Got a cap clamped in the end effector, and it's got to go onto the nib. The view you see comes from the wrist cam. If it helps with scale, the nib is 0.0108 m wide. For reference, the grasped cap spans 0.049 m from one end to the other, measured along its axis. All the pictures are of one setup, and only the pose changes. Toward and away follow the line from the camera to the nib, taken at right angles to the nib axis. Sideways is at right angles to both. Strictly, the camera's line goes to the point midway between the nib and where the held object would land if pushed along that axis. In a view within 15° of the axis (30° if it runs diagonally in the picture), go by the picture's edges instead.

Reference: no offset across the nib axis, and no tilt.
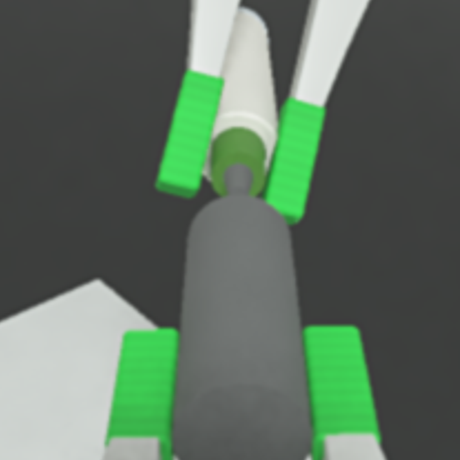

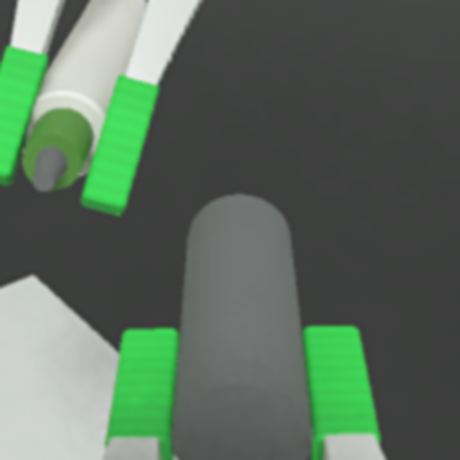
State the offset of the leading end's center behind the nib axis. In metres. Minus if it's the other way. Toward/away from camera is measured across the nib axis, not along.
+0.003
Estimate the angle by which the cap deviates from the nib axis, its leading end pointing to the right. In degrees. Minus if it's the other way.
0
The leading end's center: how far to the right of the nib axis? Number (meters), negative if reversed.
+0.032

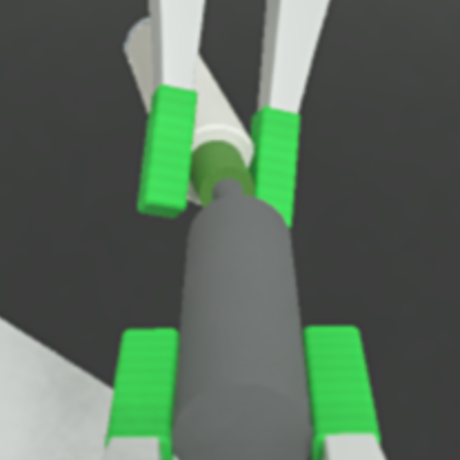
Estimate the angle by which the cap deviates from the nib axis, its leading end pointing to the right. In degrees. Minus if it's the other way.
+10
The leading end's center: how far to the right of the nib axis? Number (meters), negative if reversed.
-0.001

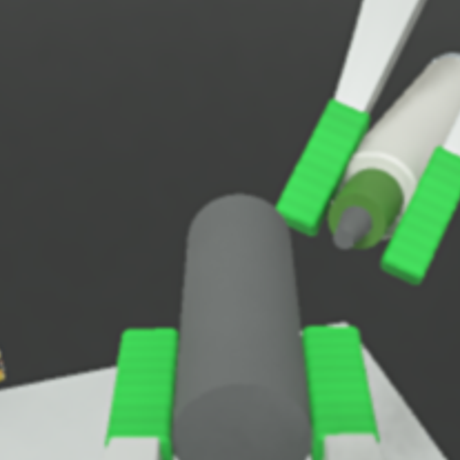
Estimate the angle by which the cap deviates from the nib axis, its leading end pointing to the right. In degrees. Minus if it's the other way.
-22
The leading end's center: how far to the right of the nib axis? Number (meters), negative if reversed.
-0.015

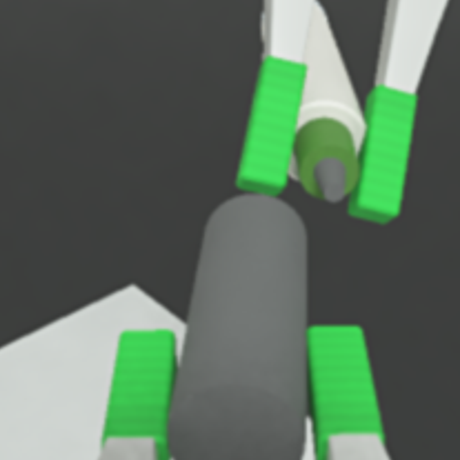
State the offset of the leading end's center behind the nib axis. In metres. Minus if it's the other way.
+0.005
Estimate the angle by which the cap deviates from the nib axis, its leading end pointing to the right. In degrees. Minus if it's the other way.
+4
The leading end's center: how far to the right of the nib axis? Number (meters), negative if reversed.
-0.013

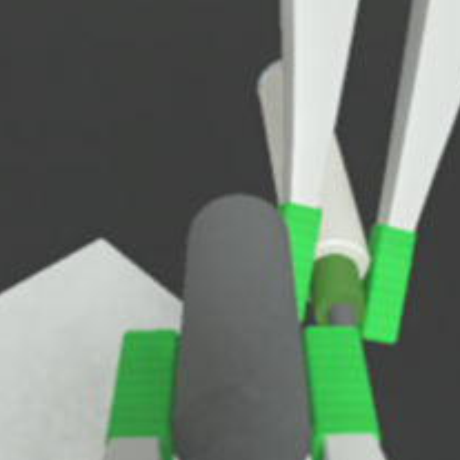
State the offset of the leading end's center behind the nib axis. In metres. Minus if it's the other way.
-0.031
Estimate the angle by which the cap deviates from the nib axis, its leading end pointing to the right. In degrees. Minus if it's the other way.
+2
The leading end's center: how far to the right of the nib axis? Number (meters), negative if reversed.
-0.015
